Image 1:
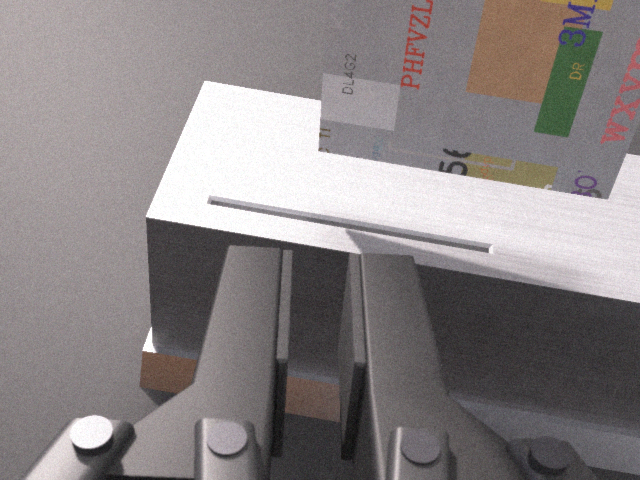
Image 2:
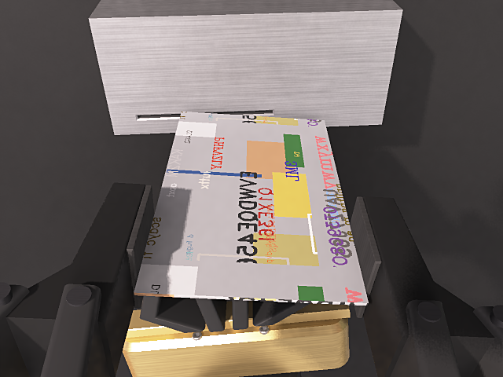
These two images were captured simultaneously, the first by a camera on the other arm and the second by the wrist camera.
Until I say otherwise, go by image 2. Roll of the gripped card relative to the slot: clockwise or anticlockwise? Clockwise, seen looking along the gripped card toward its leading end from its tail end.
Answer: Clockwise
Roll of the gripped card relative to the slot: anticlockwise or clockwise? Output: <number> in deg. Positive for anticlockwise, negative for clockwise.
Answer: -4.4
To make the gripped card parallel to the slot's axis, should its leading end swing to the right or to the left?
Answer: Left
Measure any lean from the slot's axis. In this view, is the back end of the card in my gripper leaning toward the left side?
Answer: Yes
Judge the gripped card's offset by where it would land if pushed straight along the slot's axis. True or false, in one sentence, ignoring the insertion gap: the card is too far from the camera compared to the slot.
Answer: False, it is not too far from the camera.
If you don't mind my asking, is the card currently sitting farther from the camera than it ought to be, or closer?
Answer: closer
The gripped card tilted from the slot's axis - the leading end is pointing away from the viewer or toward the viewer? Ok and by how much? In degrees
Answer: Away, 0.2°
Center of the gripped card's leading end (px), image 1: [460, 174]
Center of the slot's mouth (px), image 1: [350, 224]
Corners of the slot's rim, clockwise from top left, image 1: [216, 198], [484, 245], [485, 250], [214, 203]
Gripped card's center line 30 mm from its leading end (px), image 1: [492, 28]
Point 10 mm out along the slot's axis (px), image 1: [357, 184]
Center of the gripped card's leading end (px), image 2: [253, 116]
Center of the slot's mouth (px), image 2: [205, 115]
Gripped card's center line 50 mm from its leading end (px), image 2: [252, 200]
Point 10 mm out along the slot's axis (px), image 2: [205, 127]
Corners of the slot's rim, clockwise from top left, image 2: [139, 116], [270, 111], [270, 114], [140, 119]
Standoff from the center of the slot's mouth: 12.3 mm
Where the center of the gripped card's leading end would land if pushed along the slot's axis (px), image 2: [251, 101]
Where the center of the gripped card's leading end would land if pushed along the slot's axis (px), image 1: [445, 222]
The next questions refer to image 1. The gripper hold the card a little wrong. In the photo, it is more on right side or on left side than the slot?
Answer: Right side
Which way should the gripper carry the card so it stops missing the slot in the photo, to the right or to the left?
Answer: It should carry it to the left.
